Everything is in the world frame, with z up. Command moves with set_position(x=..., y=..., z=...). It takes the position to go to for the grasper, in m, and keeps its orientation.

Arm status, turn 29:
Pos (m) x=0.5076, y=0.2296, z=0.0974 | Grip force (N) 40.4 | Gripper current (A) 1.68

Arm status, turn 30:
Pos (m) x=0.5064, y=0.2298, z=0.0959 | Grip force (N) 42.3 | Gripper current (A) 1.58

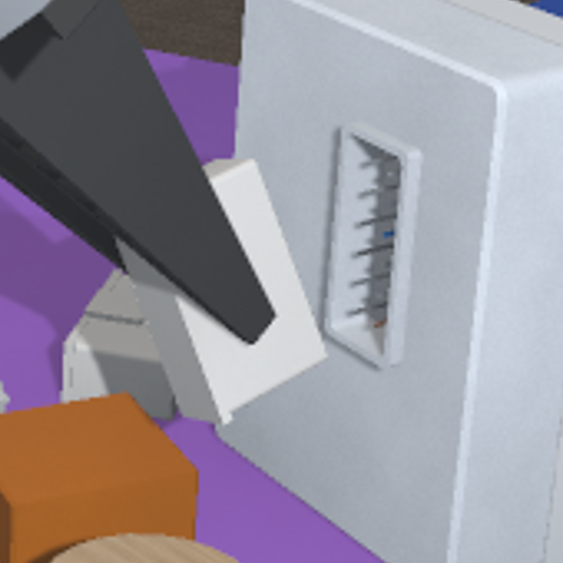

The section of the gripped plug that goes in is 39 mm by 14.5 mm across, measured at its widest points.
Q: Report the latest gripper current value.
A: 1.58 A
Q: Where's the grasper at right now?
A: x=0.5064, y=0.2298, z=0.0959
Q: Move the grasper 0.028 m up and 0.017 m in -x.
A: set_position(x=0.4894, y=0.2298, z=0.1239)
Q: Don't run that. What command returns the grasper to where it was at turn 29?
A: set_position(x=0.5076, y=0.2296, z=0.0974)
